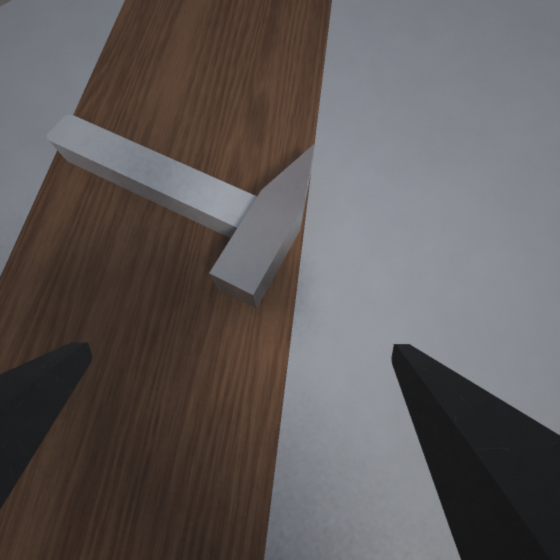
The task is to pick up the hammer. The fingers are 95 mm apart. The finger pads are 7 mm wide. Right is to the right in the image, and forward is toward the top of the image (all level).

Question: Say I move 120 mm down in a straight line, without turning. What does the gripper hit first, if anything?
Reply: The table
